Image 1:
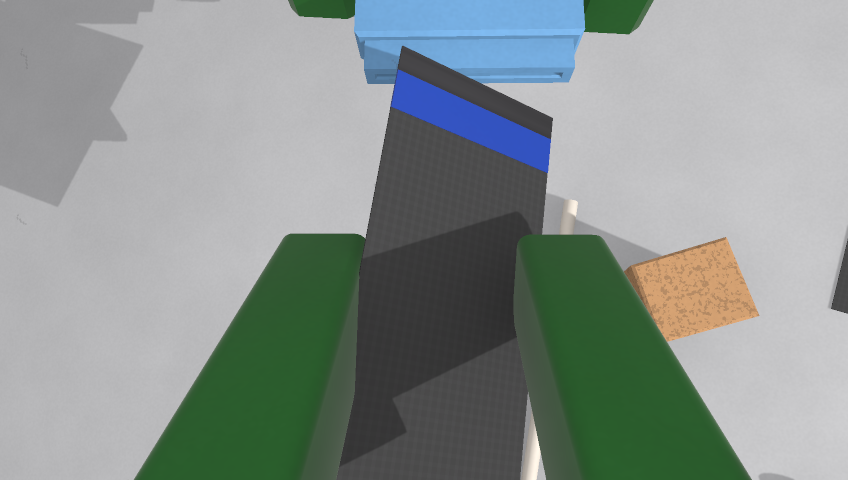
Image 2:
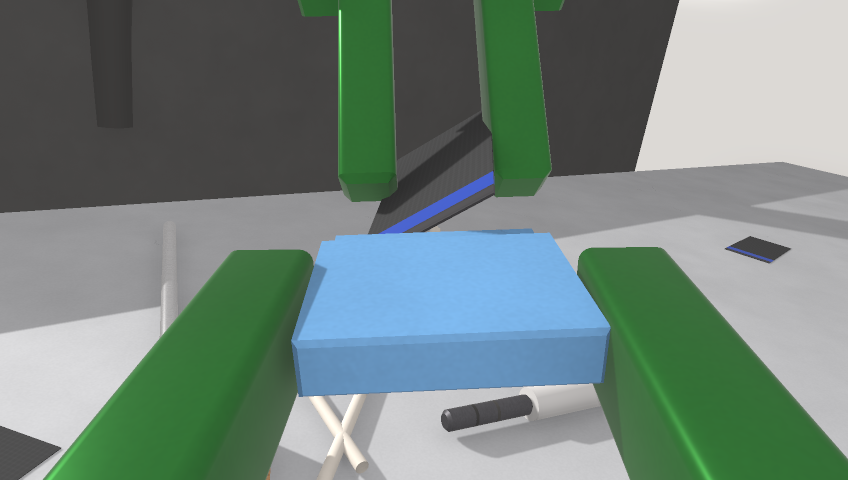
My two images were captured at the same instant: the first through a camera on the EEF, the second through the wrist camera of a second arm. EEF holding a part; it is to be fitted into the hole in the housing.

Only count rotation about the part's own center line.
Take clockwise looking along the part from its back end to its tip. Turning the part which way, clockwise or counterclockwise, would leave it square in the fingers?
counterclockwise
